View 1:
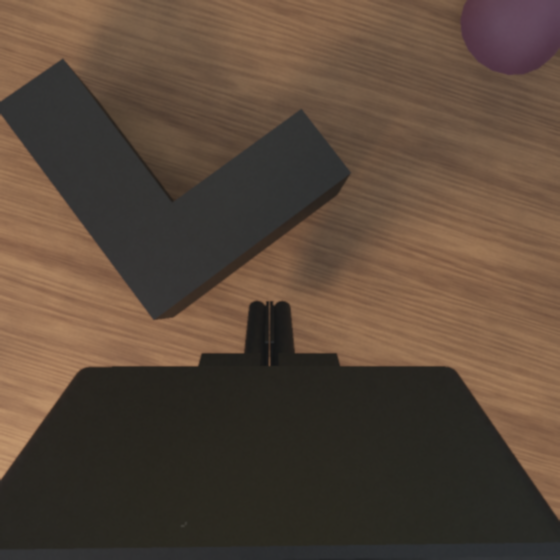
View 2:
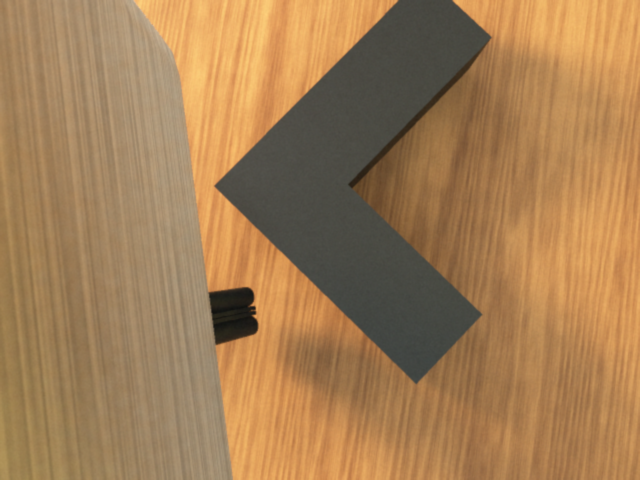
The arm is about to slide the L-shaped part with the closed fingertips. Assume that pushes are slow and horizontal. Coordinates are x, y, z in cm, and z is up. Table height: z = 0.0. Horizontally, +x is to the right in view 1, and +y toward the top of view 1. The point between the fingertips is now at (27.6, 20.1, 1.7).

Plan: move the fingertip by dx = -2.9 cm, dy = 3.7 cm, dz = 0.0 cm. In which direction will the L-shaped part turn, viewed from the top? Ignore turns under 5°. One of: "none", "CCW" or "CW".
none

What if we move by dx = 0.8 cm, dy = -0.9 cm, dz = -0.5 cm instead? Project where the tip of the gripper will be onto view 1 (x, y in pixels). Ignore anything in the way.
(288, 346)

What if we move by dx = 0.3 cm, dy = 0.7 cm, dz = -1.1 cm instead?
(277, 305)

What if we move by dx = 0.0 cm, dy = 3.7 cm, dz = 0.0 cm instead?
(269, 227)
